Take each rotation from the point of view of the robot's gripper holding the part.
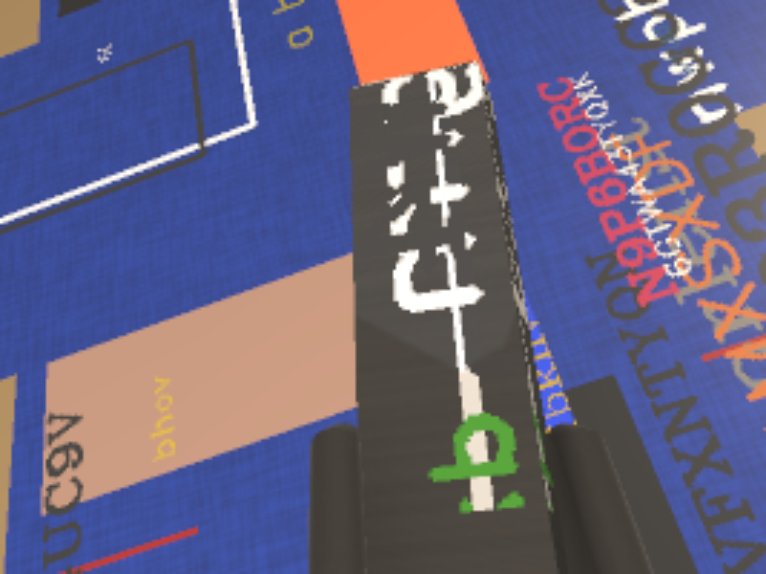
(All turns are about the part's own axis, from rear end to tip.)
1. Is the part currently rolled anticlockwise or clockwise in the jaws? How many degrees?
19° anticlockwise
